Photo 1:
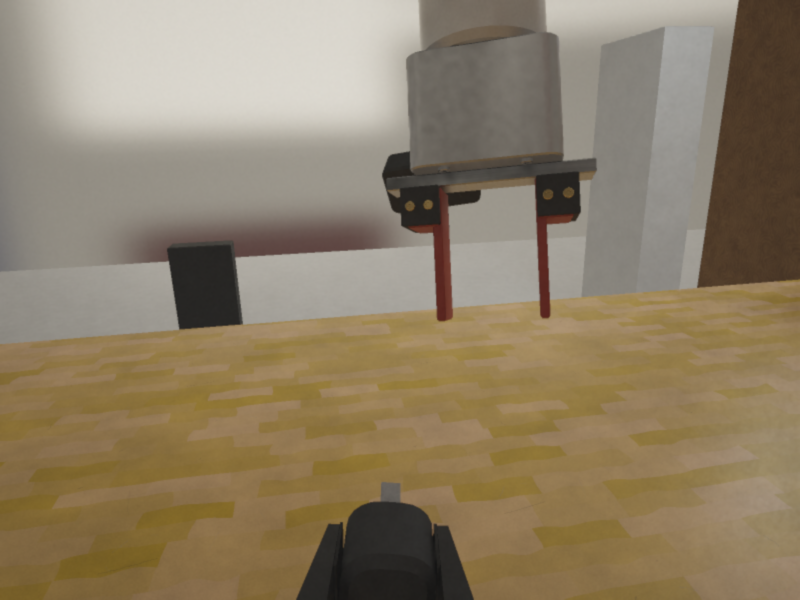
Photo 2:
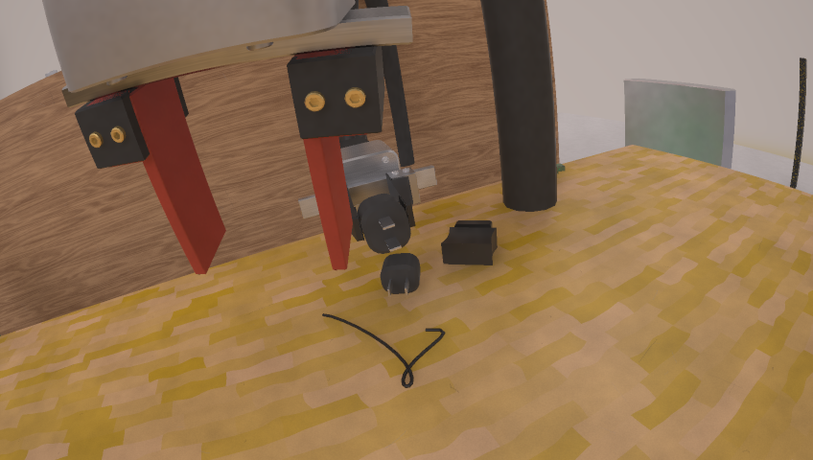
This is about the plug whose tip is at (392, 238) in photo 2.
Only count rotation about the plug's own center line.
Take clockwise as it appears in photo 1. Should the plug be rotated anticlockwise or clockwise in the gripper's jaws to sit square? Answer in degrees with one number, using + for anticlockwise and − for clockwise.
4
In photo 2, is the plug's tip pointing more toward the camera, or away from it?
toward
